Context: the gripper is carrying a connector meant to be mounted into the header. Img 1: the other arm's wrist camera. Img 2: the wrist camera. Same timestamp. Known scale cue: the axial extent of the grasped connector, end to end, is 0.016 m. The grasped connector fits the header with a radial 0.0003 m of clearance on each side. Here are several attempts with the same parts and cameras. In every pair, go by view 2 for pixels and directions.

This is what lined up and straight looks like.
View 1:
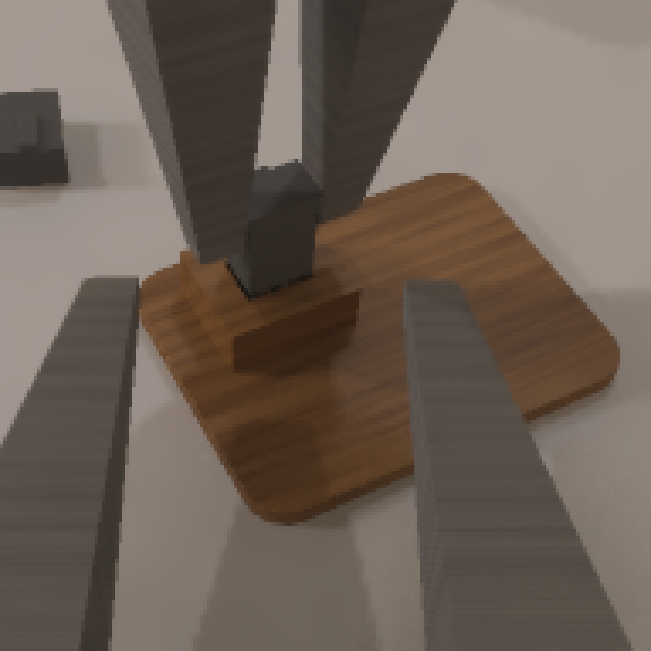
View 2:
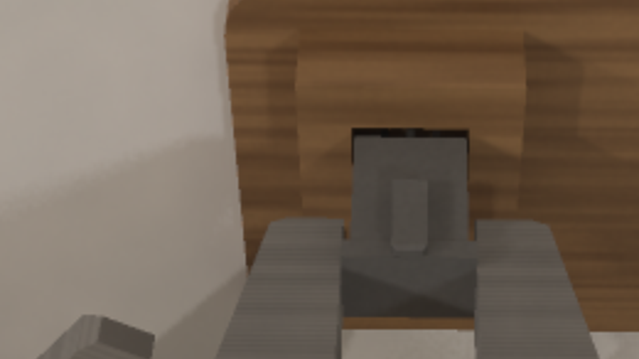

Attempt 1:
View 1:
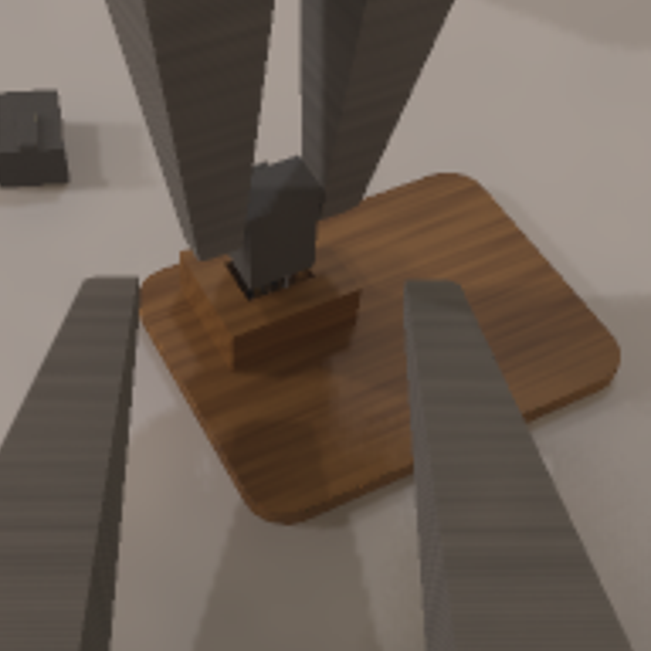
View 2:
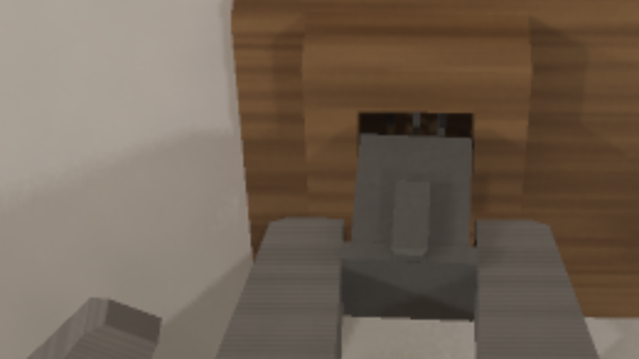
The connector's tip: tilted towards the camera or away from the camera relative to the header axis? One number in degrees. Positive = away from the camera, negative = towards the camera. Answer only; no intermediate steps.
-3
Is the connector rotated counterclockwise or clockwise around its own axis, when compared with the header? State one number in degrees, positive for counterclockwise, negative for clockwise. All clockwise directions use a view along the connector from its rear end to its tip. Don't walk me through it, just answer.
0
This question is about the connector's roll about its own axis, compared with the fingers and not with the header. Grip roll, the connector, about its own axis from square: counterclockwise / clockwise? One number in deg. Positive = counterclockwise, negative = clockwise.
0
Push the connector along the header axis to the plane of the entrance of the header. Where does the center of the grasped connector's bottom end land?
(415, 146)

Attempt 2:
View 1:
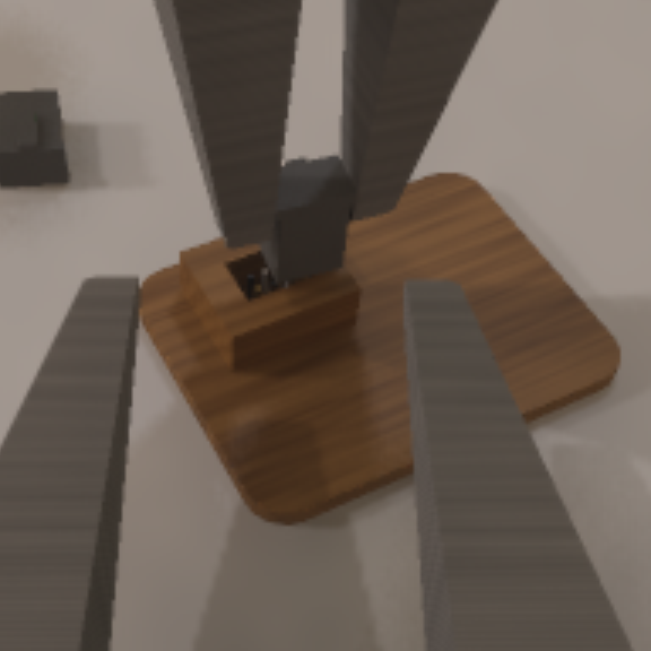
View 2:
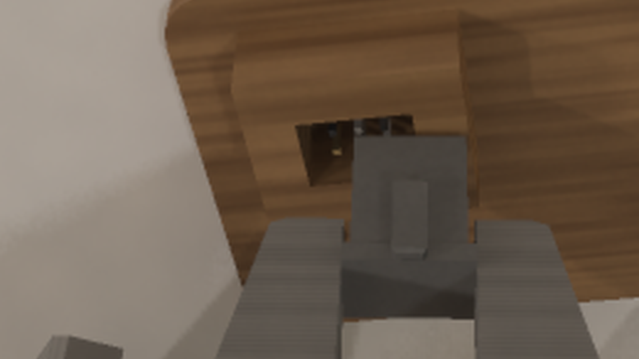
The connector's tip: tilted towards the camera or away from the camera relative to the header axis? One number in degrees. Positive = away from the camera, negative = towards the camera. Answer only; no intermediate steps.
-1
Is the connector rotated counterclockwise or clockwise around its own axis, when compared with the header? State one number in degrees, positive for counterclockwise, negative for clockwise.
-8
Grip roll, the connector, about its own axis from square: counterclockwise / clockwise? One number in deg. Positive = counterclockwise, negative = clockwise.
0
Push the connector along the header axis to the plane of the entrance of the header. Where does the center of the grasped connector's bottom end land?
(410, 153)

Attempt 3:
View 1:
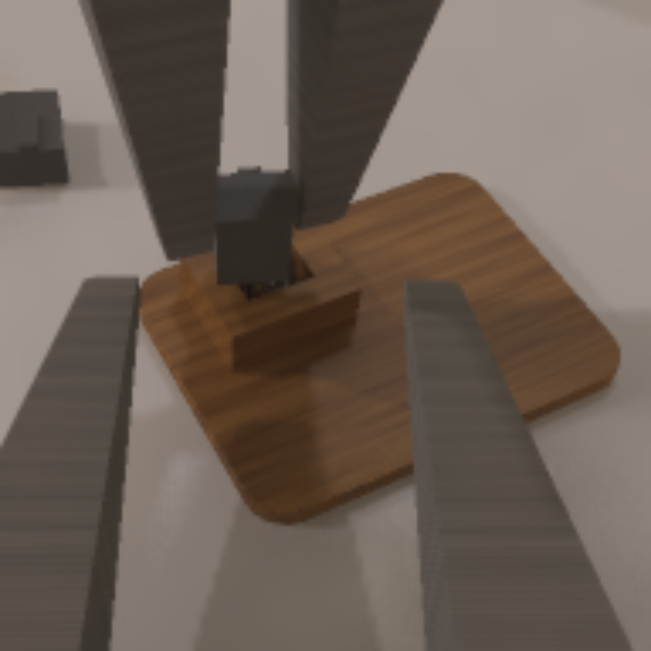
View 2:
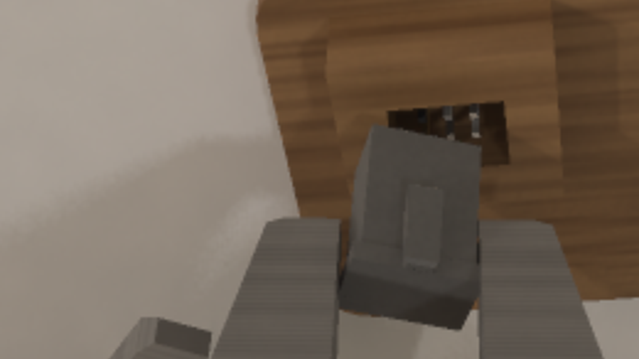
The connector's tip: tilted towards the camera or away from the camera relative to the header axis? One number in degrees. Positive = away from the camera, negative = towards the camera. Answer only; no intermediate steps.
-7
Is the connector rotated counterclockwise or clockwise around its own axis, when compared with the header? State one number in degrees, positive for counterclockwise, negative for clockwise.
-21
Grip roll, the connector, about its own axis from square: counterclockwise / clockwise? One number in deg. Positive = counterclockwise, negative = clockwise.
-14
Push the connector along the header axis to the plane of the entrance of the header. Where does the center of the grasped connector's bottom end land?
(417, 137)

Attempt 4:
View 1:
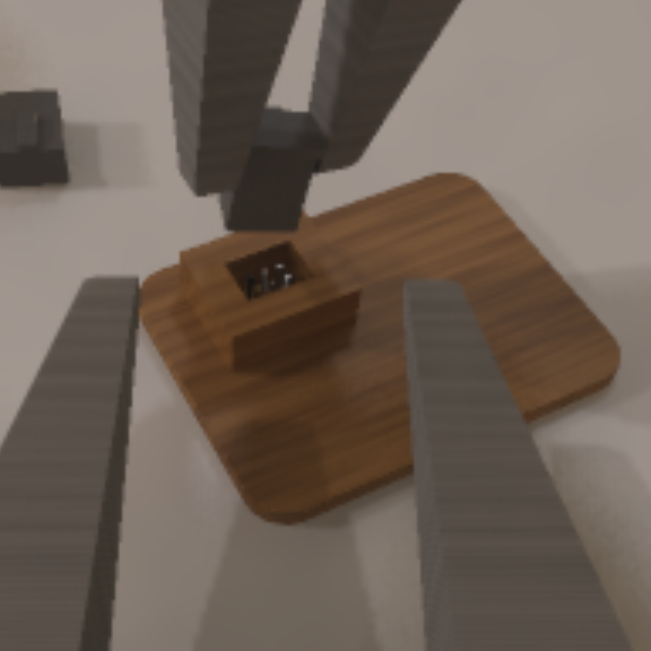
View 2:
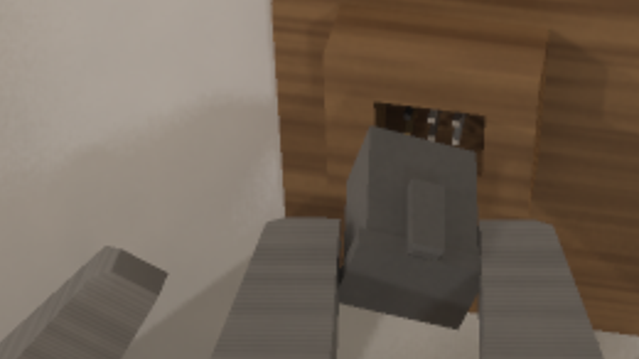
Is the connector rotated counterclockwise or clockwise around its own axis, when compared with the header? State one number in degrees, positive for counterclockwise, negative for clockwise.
-18
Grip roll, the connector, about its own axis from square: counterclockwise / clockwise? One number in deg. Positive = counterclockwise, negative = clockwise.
-18
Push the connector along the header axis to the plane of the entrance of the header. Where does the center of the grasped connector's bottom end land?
(425, 109)
